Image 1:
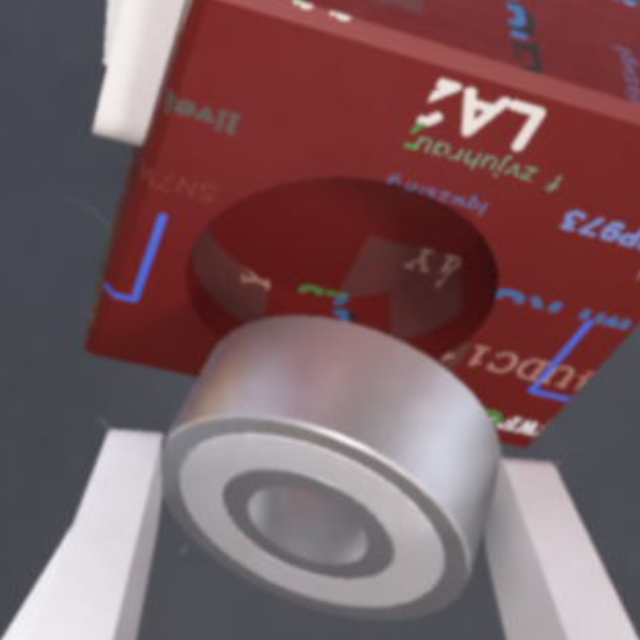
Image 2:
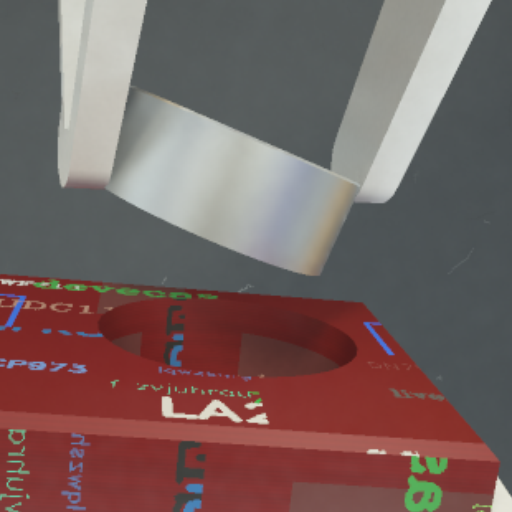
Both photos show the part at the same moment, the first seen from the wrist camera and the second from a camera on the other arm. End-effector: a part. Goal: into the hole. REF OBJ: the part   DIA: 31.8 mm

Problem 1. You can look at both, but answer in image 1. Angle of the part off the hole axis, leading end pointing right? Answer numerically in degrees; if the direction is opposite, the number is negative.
+18

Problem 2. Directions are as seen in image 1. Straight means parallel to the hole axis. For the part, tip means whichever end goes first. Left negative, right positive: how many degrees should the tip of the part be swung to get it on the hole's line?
-18°

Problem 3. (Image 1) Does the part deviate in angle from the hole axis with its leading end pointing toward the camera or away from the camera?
away

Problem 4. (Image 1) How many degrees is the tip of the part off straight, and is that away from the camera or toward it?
4°, away from the camera

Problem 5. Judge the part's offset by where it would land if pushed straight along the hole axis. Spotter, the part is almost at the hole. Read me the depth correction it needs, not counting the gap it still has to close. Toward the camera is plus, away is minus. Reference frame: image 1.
+7.1 mm

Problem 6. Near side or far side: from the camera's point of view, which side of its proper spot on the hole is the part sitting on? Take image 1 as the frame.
Far side
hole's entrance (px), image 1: [341, 288]
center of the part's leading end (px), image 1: [348, 427]
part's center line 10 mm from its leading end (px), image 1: [315, 506]
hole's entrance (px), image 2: [227, 332]
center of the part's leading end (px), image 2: [207, 224]
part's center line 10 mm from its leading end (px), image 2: [238, 152]
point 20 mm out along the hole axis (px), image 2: [244, 174]
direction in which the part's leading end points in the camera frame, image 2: [-0.39, 0.90, 0.17]
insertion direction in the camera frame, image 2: [-0.09, 0.97, 0.24]
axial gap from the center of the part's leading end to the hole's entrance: 12.4 mm
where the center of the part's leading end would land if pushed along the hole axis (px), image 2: [198, 316]
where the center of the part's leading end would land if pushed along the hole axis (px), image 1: [350, 331]
